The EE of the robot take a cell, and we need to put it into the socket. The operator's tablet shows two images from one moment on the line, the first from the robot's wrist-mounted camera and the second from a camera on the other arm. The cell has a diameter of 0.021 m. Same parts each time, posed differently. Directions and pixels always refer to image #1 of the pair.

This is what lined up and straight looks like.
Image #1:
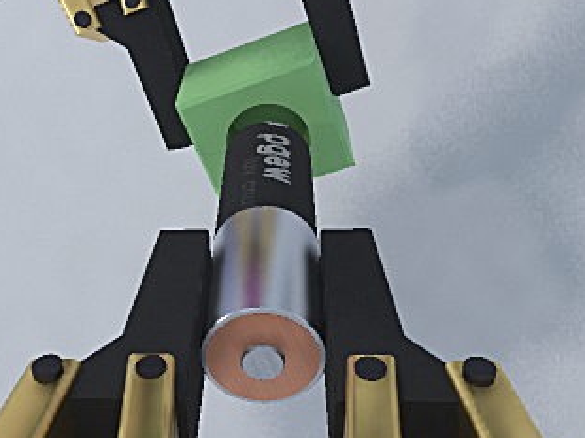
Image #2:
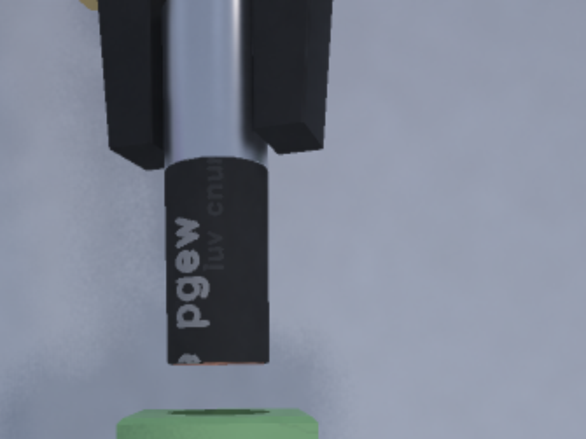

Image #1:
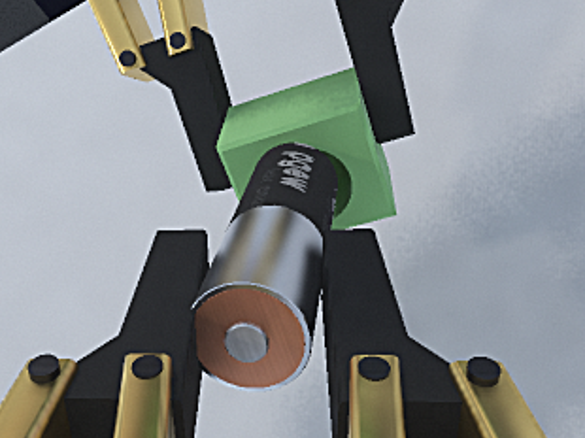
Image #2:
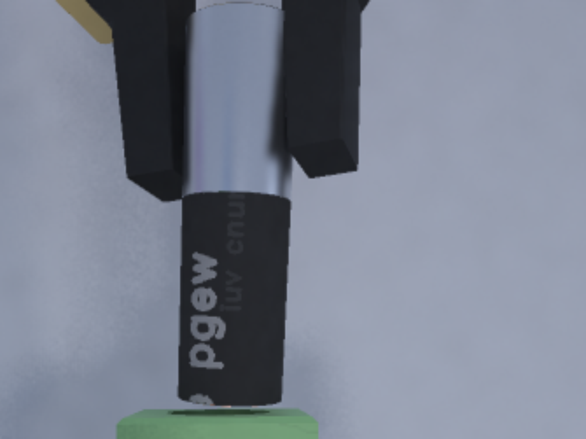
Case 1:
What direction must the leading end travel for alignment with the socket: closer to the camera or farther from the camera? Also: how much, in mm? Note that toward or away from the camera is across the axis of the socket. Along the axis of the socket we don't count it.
3 mm farther
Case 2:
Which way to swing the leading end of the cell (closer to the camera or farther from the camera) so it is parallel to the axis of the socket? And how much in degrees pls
4° closer
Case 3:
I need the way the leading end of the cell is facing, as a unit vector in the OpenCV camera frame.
[0.19, -0.38, 0.91]
